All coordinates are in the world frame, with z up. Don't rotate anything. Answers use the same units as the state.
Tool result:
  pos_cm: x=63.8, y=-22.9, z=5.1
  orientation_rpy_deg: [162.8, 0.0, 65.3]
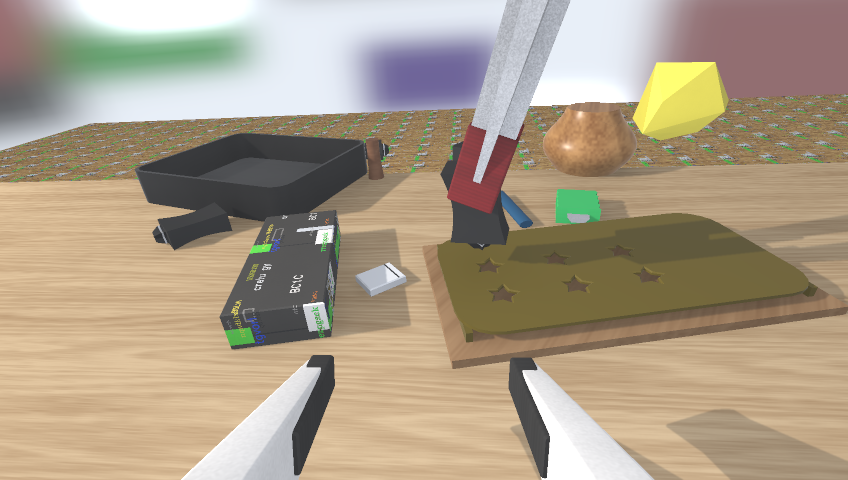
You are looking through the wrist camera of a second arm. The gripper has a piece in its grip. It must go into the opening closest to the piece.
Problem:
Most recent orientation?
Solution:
[162.8, 0.0, 65.3]
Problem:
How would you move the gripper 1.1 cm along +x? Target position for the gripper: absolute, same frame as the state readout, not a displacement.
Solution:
x=64.9, y=-22.9, z=5.1
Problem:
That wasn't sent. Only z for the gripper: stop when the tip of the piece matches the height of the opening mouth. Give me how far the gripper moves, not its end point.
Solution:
x=0.0, y=0.0, z=-1.0
